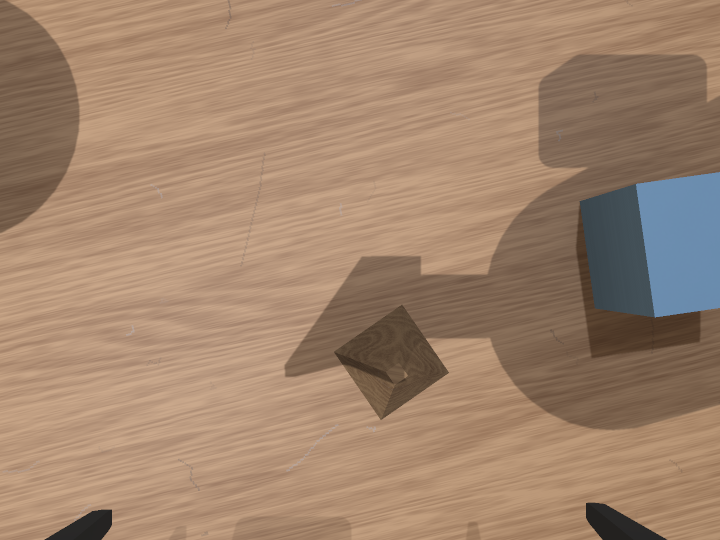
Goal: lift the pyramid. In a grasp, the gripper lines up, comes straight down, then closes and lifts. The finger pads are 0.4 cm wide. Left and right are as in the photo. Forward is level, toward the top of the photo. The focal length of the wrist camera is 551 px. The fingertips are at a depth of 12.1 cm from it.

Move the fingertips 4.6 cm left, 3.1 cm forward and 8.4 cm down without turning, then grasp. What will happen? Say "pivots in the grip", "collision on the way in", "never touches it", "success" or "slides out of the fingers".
never touches it

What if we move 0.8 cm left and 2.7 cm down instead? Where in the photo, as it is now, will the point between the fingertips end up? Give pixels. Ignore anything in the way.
(320, 469)

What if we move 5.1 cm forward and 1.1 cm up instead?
(351, 283)

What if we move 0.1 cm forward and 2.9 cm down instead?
(350, 463)
